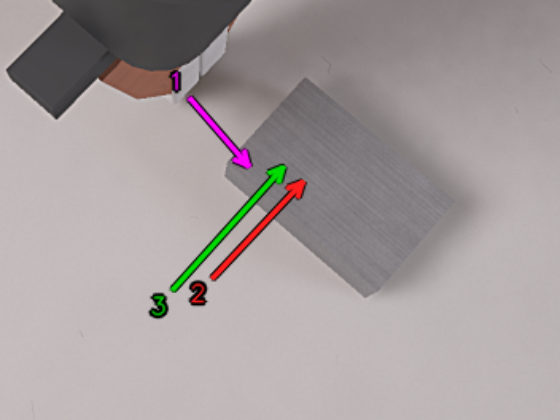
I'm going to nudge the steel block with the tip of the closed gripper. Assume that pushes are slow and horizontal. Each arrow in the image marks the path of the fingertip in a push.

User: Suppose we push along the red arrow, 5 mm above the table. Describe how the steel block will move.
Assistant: It slides, and turns clockwise by about 30° (seen from above).
